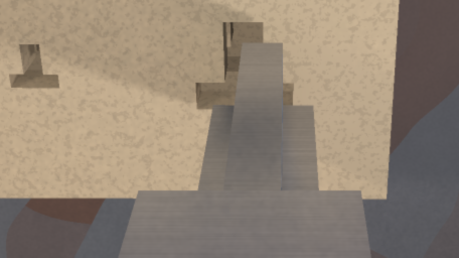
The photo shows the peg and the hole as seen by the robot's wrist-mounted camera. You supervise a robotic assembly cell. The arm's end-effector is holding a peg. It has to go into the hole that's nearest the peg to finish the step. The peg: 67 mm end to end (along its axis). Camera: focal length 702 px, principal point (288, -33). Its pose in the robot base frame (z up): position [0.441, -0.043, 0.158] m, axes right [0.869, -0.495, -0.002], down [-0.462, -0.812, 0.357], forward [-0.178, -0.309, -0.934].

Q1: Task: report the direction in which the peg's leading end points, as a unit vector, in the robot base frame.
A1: [0.00, 0.00, -1.00]

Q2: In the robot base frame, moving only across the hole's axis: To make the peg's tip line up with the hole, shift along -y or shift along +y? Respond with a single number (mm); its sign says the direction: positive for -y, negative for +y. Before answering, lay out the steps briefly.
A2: Move right ≈ -4.1 mm, along [0.81, -0.58, 0.00]
Move to the far side ≈ -0.3 mm, along [-0.58, -0.81, 0.00]
y: -4.1 × -0.58 + -0.3 × -0.81 = 2.6 mm
Answer: -2.6

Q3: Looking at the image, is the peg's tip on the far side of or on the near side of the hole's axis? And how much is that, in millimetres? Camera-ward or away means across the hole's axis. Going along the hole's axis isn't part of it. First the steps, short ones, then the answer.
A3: Leading end at (263, 85), hole at (243, 67)
Gap along the axis ≈ 5.7 mm
Pushed straight in, it lands at (264, 70)
Its miss has a component of 1.5 px to the far side
Scale that way ≈ 4.47 px/mm
Offset = 1.5 / 4.47 = 0.3 mm
Answer: 0.3 mm to the far side

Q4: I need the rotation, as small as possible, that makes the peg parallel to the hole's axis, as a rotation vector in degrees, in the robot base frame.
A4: [0, 0, 0]

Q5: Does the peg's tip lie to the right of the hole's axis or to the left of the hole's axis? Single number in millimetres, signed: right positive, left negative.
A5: 4.1

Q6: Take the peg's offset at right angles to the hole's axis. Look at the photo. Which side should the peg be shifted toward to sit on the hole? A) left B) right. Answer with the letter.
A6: A

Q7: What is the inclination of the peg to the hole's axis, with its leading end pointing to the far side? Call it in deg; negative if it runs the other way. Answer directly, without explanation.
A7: 0

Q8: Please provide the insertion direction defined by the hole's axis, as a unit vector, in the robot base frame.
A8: [0.00, 0.00, -1.00]

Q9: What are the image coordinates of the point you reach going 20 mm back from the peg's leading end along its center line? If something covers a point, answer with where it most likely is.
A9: (259, 148)

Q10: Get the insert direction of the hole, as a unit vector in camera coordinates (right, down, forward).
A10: [0.00, -0.36, 0.93]

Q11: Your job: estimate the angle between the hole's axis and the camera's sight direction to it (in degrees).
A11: 29

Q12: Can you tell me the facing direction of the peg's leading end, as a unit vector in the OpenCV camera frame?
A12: [0.00, -0.36, 0.93]
